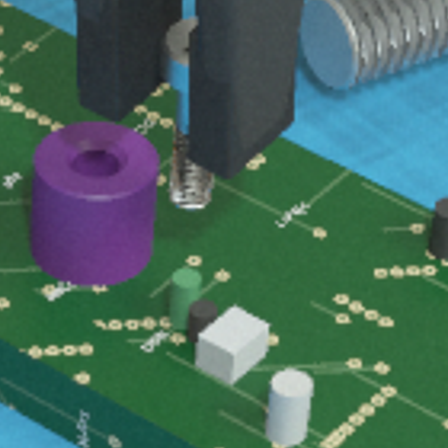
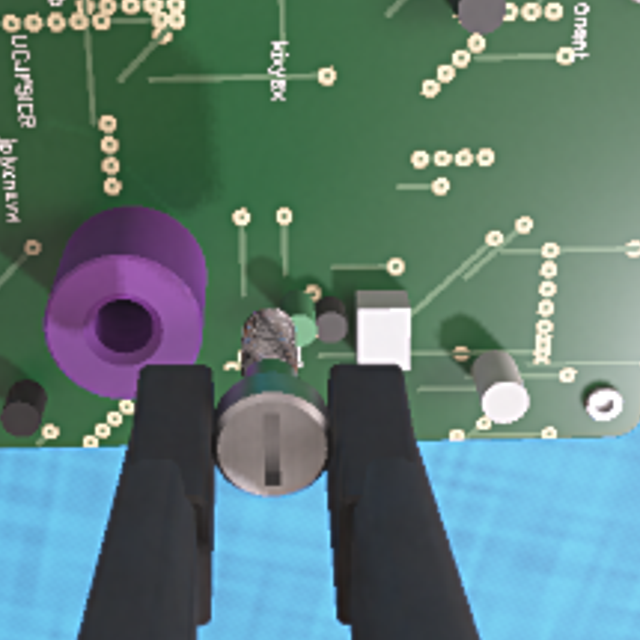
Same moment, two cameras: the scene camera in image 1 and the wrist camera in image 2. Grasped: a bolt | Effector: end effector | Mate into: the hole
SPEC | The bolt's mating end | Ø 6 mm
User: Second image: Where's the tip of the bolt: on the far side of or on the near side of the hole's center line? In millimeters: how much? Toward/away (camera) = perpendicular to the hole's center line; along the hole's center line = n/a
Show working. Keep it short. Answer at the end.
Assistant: The second image: tip at (268, 331), hole at (123, 330)
The first image: tip at (189, 196), hole at (96, 158)
Let g be the gap along the axis, d the offset away from the second image's camera, and s the offset to the right in the second image
s ≈ 16.1 mm
In the second image it looks -2.9 mm out along the axis: 0.42 g + 0.9 d - 0.11 s = -2.9
In the first image it looks -4.7 mm out along the axis: 0.79 g - 0.46 d - 0.41 s = -4.7
Solving: g = 1.3 mm, d = -1.9 mm
Answer: near side, 1.9 mm
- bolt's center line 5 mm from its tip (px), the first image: (192, 168)
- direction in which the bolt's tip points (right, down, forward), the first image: [0.03, 0.70, 0.71]
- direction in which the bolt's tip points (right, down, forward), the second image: [0.00, -0.45, 0.89]
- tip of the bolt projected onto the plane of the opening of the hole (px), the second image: (268, 326)
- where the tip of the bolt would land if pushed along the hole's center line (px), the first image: (189, 204)
